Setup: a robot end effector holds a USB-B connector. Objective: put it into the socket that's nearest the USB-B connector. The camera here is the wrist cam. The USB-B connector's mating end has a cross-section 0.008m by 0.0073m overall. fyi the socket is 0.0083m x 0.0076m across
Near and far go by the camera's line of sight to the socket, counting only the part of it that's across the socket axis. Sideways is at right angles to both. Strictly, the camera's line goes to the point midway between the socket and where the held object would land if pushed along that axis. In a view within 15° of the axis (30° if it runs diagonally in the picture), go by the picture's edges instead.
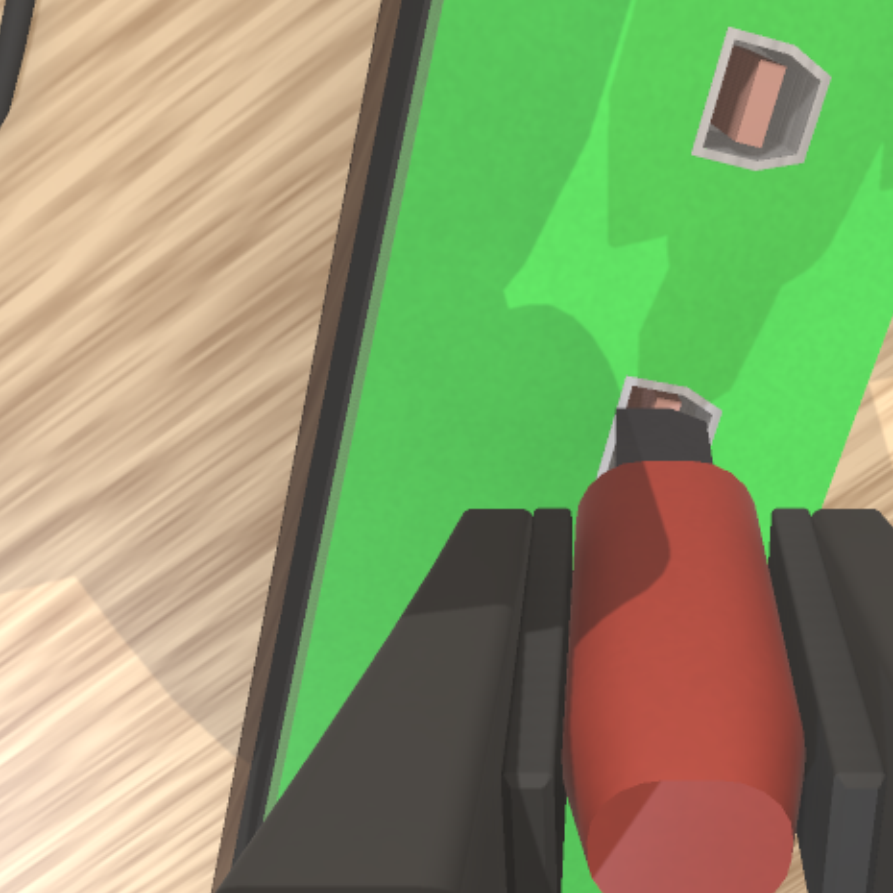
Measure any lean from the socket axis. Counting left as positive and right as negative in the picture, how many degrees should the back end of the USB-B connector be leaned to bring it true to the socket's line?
-10°
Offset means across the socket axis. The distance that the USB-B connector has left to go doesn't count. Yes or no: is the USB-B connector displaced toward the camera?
Yes
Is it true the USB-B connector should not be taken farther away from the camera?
No
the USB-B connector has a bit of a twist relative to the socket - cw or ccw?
ccw
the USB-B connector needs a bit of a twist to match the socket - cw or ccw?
cw
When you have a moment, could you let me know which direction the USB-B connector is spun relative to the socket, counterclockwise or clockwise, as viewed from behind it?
Counterclockwise
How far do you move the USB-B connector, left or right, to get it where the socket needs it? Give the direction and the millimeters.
0.6 mm right
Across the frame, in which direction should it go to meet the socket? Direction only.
right
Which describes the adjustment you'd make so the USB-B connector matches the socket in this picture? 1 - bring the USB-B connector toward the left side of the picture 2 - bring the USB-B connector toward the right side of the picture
2
